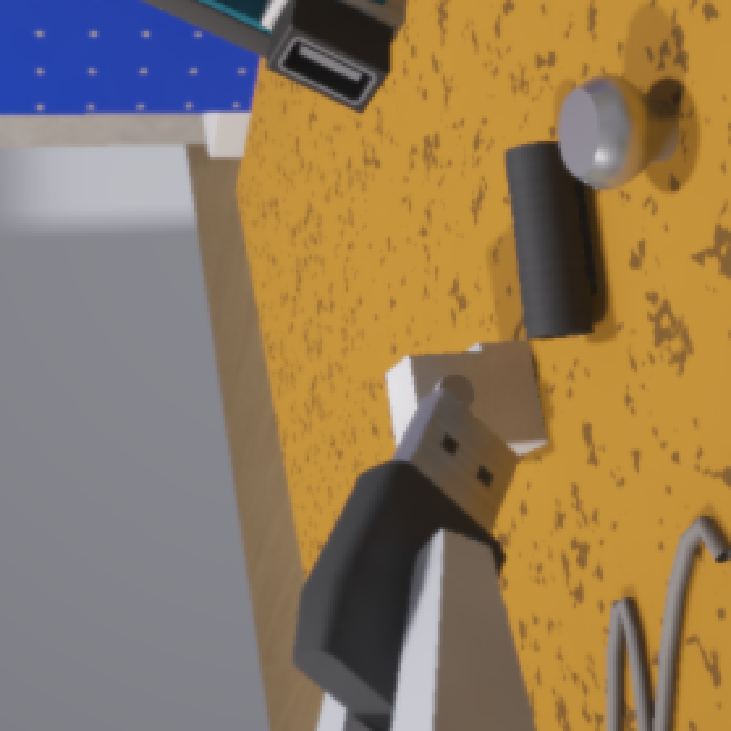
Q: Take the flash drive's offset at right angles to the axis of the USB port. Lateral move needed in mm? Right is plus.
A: -20 mm
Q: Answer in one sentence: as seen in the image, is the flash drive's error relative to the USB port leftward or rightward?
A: Its error is rightward.
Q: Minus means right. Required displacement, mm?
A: 20 mm
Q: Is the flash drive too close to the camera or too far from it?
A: Too far
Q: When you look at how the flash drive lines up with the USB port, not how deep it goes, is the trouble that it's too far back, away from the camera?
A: Yes
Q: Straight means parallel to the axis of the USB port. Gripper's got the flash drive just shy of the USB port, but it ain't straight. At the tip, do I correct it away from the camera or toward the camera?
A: Away
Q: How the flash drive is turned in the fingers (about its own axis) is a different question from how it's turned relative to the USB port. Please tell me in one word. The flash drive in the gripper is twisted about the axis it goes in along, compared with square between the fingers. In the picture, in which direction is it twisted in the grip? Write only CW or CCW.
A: CW
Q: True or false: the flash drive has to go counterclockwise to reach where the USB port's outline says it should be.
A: True.
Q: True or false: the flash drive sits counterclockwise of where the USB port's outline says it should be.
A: False.
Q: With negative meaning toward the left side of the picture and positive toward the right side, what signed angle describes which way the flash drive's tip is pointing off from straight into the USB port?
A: +20°
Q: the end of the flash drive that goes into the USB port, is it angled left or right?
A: right
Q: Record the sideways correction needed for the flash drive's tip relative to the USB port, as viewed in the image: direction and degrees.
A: Left, 20°
